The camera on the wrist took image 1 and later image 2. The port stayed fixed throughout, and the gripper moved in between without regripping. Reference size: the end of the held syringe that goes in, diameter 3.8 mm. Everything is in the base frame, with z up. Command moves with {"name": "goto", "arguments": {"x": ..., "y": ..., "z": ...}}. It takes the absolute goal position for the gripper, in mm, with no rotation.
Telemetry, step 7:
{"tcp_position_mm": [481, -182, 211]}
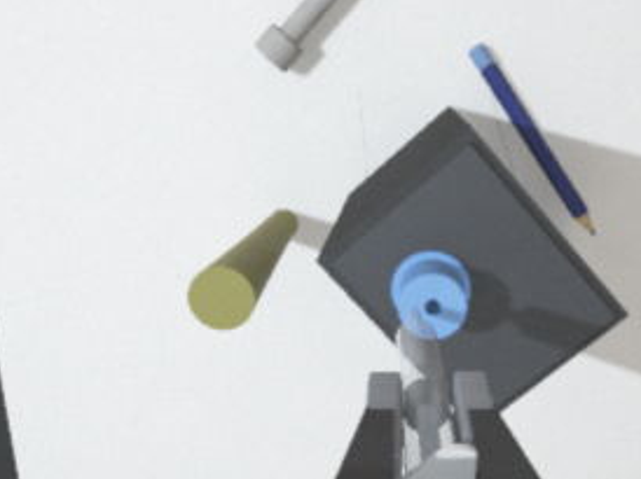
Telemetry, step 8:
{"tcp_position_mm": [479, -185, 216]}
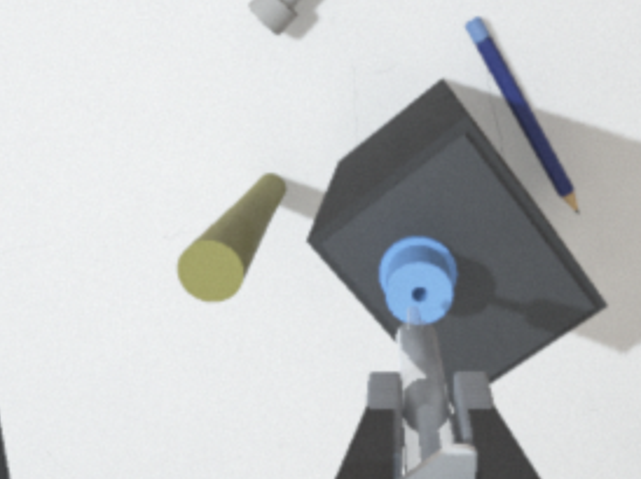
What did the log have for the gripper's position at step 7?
[481, -182, 211]
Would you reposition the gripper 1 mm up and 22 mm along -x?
{"name": "goto", "arguments": {"x": 457, "y": -185, "z": 217}}
